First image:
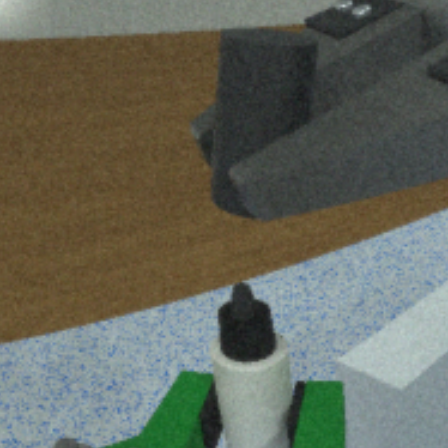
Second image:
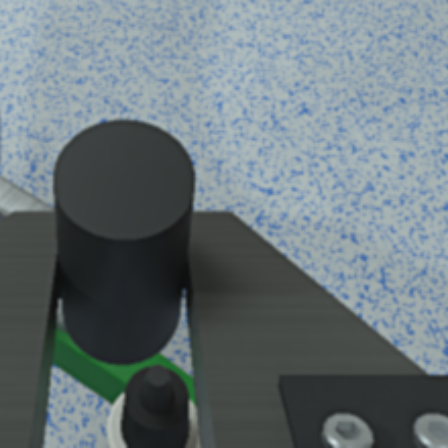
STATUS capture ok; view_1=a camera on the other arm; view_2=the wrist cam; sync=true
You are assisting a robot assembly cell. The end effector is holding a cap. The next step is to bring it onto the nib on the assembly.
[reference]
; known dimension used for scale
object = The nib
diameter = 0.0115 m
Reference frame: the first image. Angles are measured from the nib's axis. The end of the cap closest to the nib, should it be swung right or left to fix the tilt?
It should be swung right.
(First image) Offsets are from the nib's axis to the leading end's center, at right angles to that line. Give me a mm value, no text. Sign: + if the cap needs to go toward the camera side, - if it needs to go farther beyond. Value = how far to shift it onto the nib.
-4.8
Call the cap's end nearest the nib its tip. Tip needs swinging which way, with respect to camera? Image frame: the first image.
Away from the camera.
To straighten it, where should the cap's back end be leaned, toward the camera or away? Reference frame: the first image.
It should be leaned toward the camera.
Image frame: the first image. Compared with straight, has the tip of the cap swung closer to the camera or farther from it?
closer
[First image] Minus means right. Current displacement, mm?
-4.4 mm
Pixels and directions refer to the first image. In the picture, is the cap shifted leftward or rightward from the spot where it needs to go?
It's shifted rightward.
